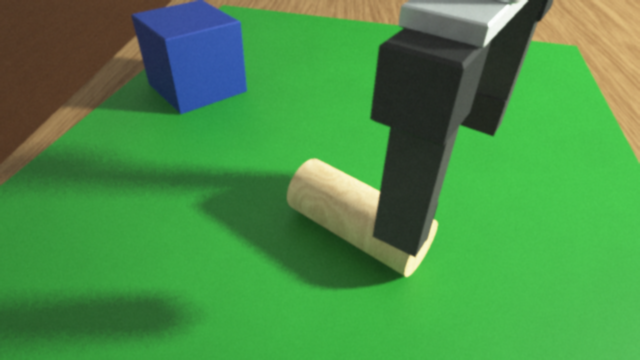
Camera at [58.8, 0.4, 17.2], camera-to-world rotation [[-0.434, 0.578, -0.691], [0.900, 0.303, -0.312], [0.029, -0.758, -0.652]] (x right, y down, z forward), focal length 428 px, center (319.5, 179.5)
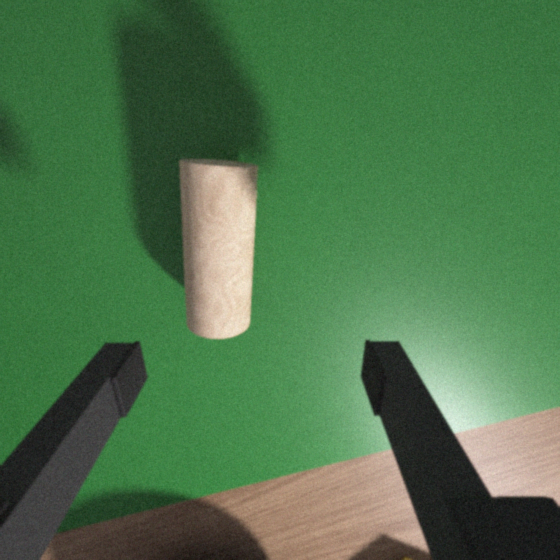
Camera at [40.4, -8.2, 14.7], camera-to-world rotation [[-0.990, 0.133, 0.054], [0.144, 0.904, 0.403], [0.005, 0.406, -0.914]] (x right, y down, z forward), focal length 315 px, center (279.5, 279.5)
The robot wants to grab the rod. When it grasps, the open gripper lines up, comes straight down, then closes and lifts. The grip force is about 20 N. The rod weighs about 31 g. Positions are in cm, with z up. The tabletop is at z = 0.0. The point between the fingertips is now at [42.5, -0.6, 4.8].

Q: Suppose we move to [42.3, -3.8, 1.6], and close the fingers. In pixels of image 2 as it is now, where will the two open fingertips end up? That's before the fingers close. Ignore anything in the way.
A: [155, 253] and [348, 252]

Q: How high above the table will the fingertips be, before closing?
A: 1.6 cm

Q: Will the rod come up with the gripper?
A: Yes.

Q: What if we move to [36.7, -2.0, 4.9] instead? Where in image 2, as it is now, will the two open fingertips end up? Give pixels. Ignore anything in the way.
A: [289, 310] and [527, 309]

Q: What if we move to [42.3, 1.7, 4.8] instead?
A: [166, 401] and [369, 400]

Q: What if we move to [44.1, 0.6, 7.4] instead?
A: [77, 444] and [336, 442]

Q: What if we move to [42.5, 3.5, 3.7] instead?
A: [180, 412] and [360, 411]
